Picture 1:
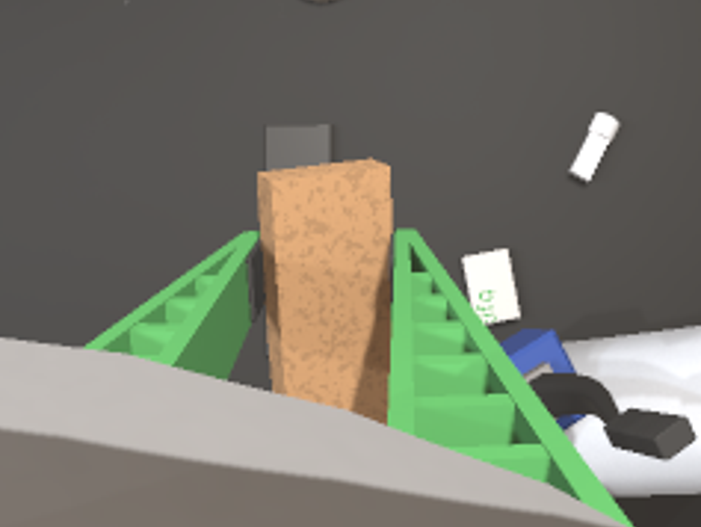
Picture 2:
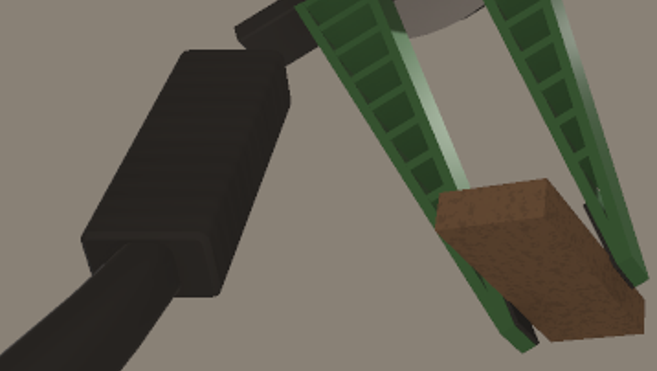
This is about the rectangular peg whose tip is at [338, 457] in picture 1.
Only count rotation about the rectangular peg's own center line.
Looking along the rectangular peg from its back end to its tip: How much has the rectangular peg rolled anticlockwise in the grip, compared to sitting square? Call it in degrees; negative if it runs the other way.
27
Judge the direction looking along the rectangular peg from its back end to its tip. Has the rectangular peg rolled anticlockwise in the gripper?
Yes
